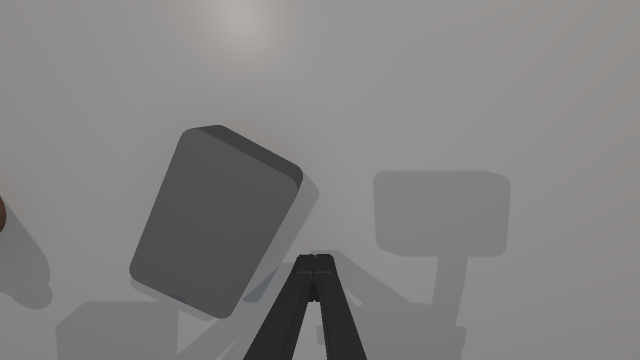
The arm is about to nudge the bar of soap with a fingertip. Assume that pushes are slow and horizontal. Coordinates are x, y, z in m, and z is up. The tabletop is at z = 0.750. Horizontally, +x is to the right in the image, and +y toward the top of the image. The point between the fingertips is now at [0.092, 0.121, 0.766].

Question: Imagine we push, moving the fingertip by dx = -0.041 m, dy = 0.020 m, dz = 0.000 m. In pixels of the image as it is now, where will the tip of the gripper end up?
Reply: [242, 234]

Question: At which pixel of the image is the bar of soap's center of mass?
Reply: [219, 222]

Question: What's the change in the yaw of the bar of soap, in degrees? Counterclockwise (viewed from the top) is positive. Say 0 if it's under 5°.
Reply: 0

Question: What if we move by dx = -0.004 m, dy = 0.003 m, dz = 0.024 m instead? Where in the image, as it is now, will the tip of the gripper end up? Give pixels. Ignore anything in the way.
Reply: [303, 292]

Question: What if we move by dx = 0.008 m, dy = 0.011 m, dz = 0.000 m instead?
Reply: [330, 251]

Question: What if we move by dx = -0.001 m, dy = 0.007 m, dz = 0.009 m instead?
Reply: [312, 266]

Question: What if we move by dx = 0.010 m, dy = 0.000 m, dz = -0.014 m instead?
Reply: [332, 255]
